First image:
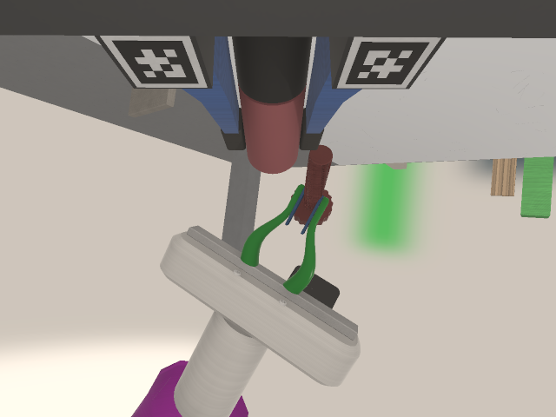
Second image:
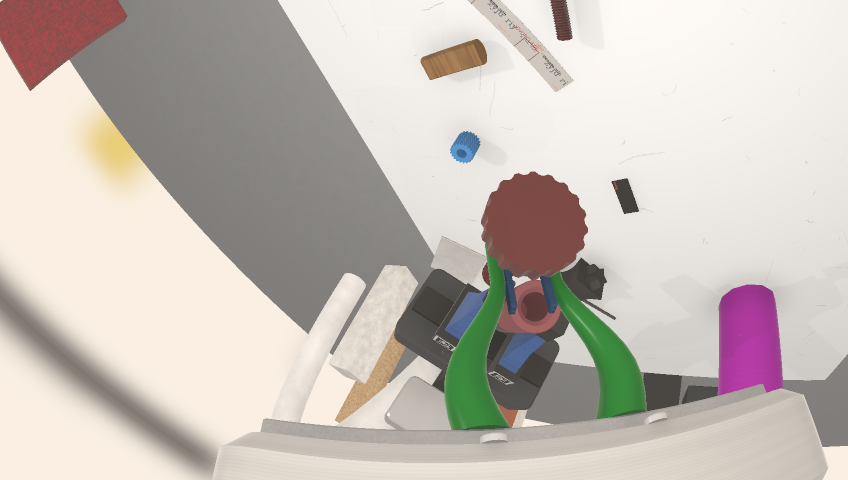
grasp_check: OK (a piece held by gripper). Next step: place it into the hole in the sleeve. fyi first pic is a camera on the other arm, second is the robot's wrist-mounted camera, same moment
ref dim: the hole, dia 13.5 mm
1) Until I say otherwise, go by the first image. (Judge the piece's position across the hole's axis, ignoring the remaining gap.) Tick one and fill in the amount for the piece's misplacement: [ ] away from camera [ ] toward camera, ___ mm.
Away from camera, 4.6 mm

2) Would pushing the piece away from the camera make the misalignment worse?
Yes

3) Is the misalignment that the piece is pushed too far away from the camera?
Yes

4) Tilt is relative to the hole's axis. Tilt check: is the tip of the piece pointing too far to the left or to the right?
left

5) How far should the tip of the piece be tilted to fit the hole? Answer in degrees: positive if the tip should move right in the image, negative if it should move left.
+2°

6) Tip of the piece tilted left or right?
Left

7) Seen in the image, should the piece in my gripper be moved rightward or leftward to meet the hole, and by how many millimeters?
Leftward, 23.3 mm

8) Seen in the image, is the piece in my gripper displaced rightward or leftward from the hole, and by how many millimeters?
Rightward, 23.3 mm

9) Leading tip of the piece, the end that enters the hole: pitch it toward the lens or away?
Away
